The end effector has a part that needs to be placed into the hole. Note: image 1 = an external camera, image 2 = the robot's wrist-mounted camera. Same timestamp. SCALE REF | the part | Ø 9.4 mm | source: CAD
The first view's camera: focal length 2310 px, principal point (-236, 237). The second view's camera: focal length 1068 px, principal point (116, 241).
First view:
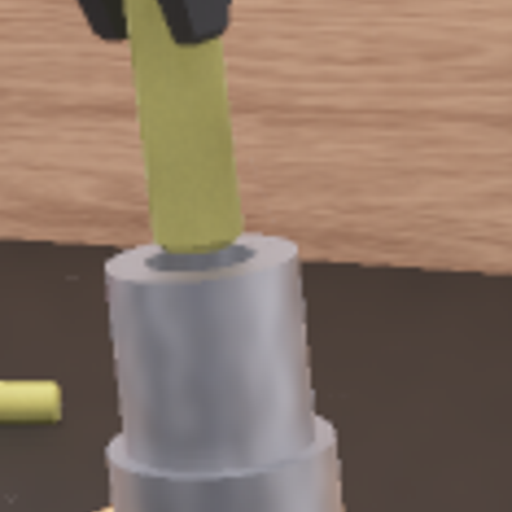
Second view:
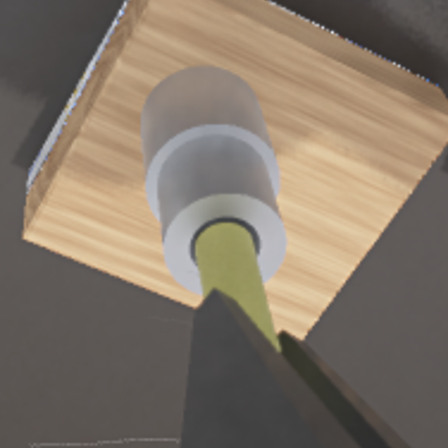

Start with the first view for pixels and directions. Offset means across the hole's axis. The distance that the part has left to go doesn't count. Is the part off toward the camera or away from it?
toward
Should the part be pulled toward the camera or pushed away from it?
pushed
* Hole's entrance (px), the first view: (200, 257)
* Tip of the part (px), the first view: (199, 246)
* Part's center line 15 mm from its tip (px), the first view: (182, 105)
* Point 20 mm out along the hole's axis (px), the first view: (180, 71)
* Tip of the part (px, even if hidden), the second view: (223, 243)
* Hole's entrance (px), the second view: (225, 247)
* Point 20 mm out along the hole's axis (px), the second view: (239, 321)
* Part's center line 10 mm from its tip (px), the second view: (230, 279)
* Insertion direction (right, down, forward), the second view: [-0.02, -0.54, 0.84]
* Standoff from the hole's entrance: 2 mm
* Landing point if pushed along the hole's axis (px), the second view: (222, 238)
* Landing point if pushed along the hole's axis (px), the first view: (201, 261)
